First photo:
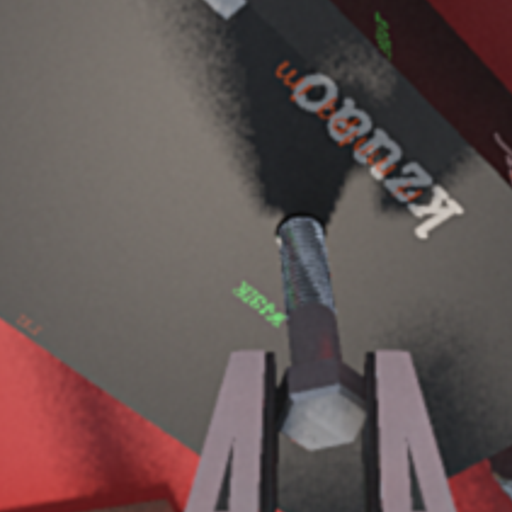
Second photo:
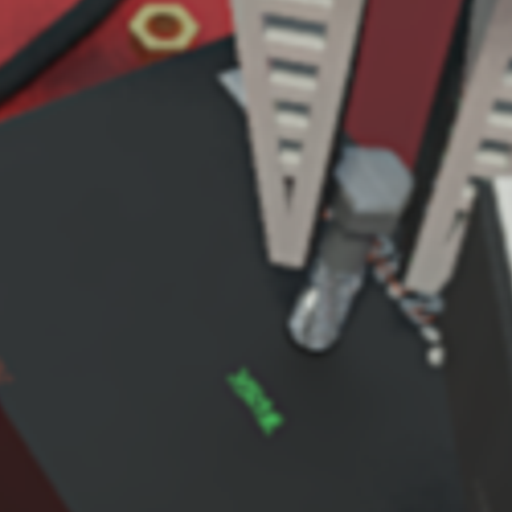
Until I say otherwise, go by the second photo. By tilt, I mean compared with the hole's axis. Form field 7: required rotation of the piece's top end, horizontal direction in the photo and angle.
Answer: Left, 5°
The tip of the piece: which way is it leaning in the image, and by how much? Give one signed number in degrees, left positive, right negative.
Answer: 5°
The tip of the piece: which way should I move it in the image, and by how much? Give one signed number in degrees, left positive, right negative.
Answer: -5°
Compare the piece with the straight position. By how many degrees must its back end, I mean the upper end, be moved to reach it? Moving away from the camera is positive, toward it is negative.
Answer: +2°
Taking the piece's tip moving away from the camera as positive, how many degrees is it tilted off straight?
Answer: 2°
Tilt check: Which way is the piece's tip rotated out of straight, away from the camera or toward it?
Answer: The tip is rotated 2° away from the camera.
